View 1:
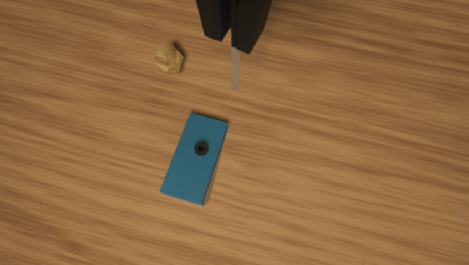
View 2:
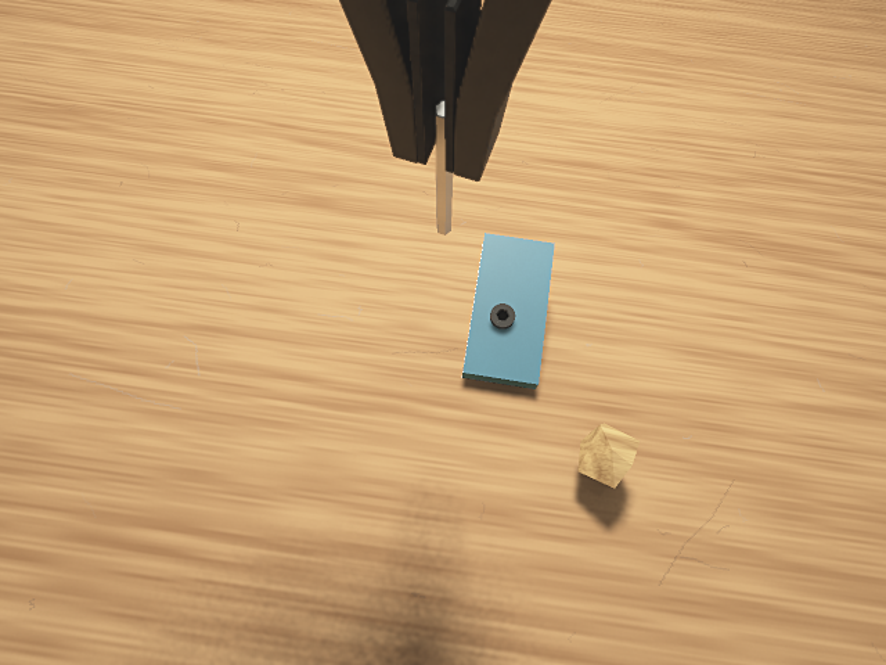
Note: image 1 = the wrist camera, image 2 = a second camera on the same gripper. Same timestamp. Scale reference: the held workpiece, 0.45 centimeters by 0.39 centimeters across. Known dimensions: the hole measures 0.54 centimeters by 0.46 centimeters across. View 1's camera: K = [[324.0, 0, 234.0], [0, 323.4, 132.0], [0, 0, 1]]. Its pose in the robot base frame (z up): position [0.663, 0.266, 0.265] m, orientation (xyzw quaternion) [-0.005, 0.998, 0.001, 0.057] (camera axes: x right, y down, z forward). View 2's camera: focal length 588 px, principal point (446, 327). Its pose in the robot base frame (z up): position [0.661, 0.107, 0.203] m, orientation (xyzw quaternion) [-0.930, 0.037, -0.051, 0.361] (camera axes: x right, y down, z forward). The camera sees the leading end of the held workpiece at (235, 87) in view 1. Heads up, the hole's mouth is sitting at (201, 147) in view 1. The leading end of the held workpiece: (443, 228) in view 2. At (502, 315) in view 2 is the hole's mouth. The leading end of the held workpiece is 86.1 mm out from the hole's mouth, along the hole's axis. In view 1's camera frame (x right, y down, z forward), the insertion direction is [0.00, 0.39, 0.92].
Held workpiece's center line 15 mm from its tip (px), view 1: (235, 70)
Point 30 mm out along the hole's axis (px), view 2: (510, 288)
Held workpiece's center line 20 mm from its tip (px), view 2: (444, 194)
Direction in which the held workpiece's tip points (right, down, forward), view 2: [-0.01, 0.28, 0.96]
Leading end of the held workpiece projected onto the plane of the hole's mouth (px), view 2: (444, 325)
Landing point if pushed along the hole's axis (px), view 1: (234, 145)
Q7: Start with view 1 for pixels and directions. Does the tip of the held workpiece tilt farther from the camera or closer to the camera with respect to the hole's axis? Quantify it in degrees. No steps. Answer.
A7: 3° closer
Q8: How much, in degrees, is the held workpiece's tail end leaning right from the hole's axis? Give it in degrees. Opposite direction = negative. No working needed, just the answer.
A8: 0
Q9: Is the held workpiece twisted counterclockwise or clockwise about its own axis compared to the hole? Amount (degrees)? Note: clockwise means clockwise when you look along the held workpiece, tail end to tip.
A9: Unclear from this view: probably between 15° clockwise and 18° counterclockwise. A closer look or another angle would help.
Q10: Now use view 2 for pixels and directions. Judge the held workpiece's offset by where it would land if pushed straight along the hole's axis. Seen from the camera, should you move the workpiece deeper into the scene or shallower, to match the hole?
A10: Deeper
